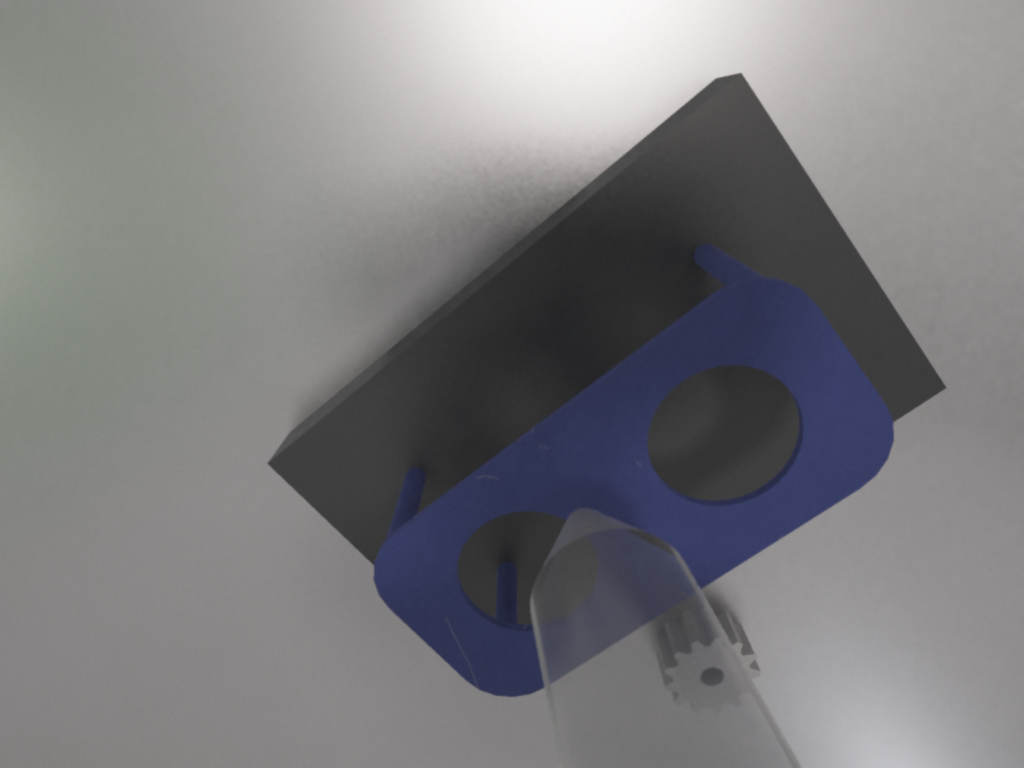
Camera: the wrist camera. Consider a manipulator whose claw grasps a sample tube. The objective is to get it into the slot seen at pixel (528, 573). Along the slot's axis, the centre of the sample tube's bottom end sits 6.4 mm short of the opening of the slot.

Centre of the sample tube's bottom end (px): [583, 523]
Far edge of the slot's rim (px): [534, 630]
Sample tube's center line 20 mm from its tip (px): [609, 594]
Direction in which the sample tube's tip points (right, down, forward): [-0.09, -0.35, 0.93]
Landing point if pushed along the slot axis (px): [580, 504]
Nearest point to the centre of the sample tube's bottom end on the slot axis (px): [528, 594]
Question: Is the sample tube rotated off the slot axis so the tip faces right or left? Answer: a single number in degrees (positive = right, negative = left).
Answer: -6
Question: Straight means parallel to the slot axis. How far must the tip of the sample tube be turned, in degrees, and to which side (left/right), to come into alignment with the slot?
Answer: 6 degrees, right
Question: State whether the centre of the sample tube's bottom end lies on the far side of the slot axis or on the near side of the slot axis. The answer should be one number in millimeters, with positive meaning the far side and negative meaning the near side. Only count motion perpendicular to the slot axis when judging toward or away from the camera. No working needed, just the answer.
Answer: -13.7
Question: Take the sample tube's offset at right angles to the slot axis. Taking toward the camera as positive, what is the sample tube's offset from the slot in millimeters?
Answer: 13.7 mm
